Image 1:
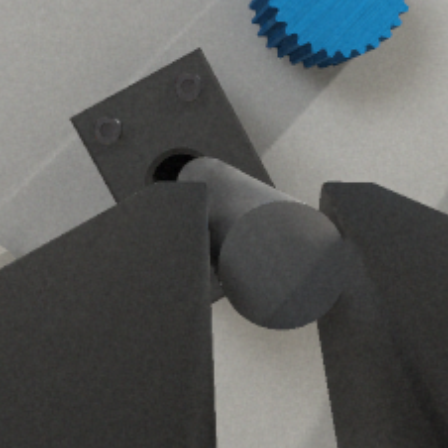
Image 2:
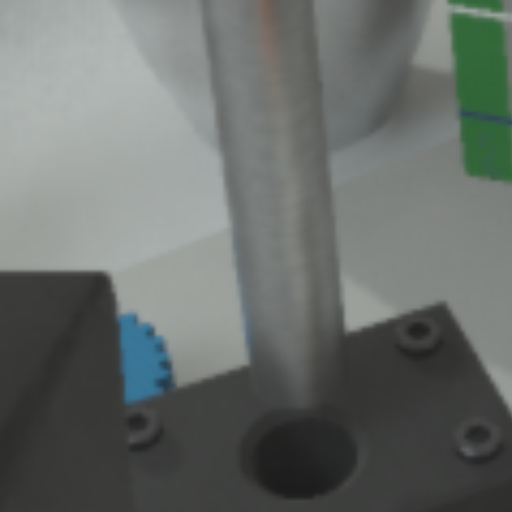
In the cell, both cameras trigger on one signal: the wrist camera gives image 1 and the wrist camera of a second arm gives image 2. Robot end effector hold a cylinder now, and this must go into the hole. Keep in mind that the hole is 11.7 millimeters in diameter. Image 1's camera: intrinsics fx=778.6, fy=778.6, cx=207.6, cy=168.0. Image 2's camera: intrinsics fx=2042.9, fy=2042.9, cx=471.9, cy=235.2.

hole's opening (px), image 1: (181, 184)
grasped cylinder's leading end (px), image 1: (205, 186)
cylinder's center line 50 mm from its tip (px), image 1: (240, 221)
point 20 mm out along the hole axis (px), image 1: (179, 195)
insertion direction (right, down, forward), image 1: [-0.02, -0.07, 1.00]
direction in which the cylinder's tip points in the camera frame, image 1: [-0.08, -0.06, 0.99]
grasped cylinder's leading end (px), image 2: (300, 375)
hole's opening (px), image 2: (303, 450)
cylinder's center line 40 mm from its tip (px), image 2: (264, 68)
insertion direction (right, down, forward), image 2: [0.03, 0.73, 0.68]
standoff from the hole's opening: 7 mm
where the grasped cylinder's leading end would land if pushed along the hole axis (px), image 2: (306, 419)
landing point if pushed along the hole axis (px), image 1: (205, 182)

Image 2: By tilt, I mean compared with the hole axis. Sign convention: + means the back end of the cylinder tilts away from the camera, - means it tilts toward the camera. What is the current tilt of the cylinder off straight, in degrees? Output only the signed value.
+4

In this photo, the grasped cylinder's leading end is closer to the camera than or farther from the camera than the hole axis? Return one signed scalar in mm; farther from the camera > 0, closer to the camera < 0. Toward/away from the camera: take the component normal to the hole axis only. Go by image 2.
+4

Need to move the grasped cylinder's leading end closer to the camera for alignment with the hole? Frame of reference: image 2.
yes
